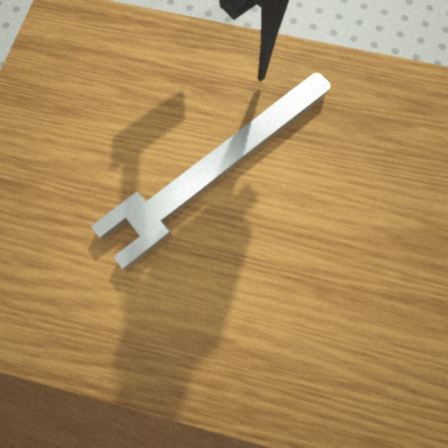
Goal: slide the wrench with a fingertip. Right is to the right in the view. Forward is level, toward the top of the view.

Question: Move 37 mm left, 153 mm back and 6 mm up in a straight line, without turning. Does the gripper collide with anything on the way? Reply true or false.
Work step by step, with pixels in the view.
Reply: Path of the gripper's tip: [261, 79] to [226, 216]
Height above the table: 7 mm to 13 mm
After 54 mm, a finger hits the wrench at [254, 119].
Answer: true
